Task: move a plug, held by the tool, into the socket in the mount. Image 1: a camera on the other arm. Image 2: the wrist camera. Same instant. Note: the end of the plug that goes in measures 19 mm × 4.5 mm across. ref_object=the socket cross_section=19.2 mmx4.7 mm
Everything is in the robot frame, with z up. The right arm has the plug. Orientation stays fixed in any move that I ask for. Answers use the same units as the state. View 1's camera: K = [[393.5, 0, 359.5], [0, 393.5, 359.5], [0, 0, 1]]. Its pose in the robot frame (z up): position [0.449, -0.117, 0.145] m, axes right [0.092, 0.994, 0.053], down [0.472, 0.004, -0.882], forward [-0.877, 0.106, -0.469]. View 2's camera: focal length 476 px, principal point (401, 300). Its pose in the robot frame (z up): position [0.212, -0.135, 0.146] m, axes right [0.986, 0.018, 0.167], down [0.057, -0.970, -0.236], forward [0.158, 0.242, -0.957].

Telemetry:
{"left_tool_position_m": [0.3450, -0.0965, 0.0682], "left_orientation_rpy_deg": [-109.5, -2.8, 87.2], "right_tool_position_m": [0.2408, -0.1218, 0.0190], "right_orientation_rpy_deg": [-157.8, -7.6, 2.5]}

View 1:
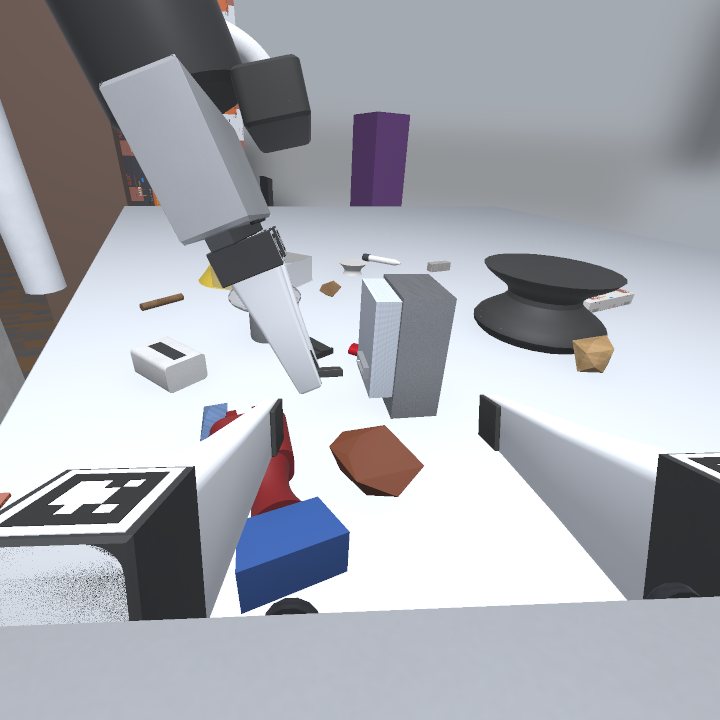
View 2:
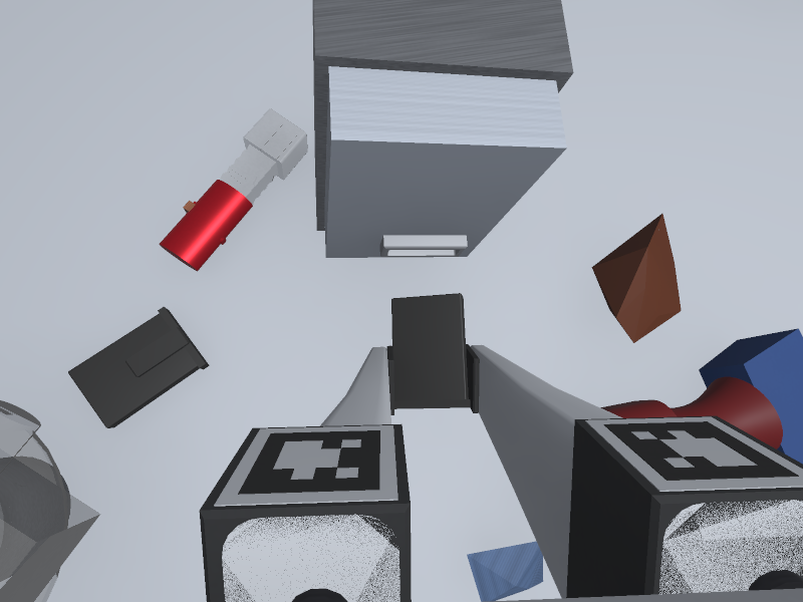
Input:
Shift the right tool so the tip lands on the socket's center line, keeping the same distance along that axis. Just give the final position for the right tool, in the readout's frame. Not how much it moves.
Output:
[0.2399, -0.1219, 0.0225]
